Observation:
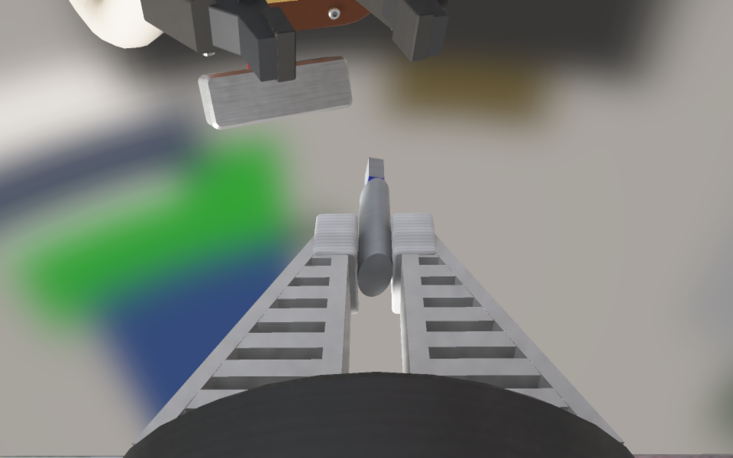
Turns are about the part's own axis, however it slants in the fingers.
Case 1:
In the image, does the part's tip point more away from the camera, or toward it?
Away

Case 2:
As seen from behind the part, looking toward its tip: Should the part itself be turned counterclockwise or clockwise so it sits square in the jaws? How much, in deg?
11° counterclockwise
